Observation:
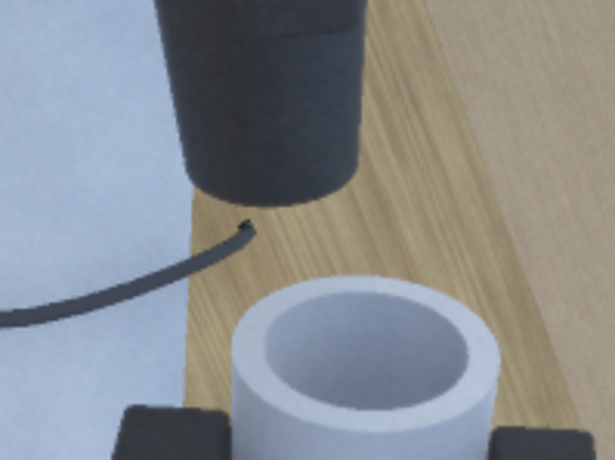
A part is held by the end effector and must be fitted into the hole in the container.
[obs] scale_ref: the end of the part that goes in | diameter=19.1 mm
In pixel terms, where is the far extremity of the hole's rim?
(366, 291)
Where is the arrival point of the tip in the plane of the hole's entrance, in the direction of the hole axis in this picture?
(271, 267)
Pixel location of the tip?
(272, 161)
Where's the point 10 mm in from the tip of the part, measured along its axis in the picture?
(266, 64)
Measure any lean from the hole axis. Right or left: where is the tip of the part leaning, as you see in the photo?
right
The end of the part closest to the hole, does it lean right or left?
It leans right.
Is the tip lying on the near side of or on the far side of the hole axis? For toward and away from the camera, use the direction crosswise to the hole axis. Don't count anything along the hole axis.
Far side
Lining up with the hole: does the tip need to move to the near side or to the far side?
Near side
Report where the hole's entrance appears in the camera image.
(366, 347)
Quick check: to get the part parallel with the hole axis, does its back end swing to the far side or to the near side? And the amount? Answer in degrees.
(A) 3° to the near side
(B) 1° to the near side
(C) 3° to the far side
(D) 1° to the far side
C
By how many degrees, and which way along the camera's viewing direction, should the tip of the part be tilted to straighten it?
3° toward the camera
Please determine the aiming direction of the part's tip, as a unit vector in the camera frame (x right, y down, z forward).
[-0.03, 0.74, 0.67]
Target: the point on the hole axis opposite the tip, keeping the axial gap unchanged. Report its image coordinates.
(374, 237)
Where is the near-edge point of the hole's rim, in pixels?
(367, 410)
